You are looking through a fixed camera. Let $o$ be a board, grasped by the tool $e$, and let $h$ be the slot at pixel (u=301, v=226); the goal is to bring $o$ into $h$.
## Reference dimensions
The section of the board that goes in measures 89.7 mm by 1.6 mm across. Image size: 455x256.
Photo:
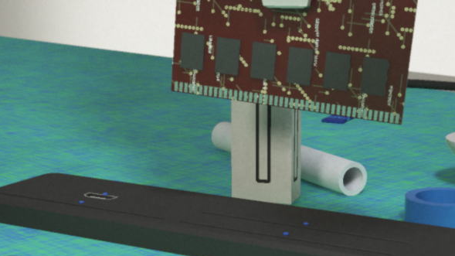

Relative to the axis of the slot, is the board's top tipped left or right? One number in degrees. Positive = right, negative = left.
+4.7
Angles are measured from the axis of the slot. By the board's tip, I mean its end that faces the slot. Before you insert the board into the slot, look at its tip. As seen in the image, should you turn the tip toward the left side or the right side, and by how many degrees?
The right side, 4.7 degrees
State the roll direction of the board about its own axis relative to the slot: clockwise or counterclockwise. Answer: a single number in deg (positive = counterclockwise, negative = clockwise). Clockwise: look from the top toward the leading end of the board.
+14.2
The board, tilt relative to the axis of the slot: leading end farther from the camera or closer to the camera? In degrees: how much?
5.4° farther
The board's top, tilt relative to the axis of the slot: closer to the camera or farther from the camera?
closer
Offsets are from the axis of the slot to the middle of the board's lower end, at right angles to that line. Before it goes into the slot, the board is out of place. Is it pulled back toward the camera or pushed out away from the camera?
Pushed out
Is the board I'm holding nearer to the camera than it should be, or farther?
It's farther than it should be.
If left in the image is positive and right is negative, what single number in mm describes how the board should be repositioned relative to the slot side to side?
-7.1 mm
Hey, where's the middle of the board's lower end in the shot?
(283, 107)
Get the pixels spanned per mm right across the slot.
2.6
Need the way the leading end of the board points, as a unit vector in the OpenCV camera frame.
[-0.07, 0.93, 0.35]
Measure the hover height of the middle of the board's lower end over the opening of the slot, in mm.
45.8
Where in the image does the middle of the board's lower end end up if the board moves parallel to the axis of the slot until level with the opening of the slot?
(282, 224)
